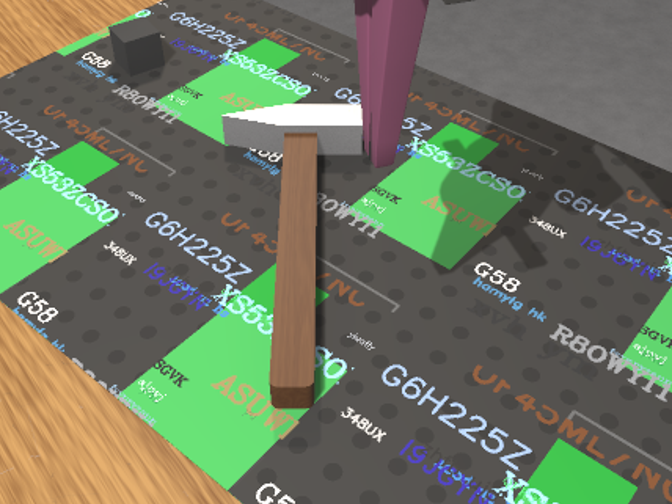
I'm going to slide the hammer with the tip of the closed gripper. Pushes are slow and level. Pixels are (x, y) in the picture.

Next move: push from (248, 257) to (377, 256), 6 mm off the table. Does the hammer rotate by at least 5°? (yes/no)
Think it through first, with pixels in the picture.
In the picture, it goes mostly right.
The center of mass is at (305, 142). Projected to the push's height, it's at (305, 150).
The push's line passes below the center of mass.
Pushing right, below the center of mass, turns it counterclockwise.
Answer: yes
